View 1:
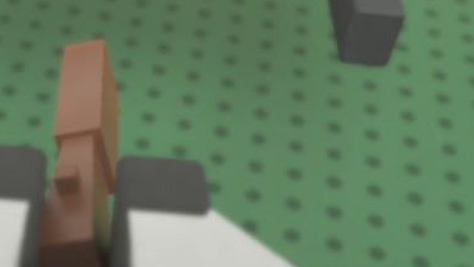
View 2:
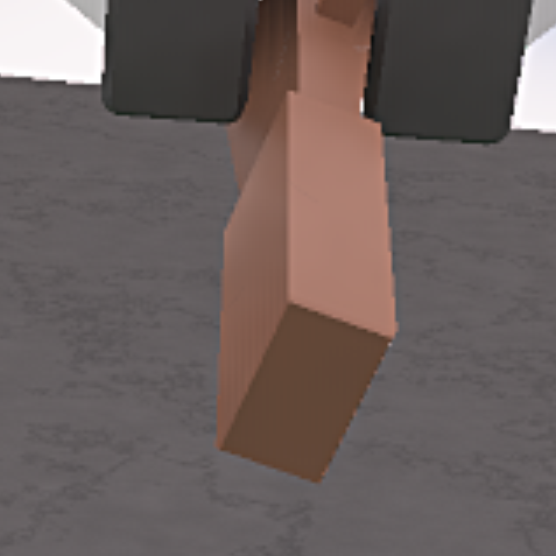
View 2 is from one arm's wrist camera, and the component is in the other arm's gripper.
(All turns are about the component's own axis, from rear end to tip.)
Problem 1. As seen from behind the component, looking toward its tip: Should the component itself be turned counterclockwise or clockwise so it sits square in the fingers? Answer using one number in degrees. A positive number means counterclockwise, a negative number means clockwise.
-17
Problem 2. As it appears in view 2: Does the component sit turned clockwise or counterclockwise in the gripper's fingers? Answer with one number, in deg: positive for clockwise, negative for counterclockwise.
17
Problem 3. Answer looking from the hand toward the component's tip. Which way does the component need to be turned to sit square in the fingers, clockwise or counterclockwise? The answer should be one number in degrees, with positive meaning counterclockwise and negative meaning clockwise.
-17
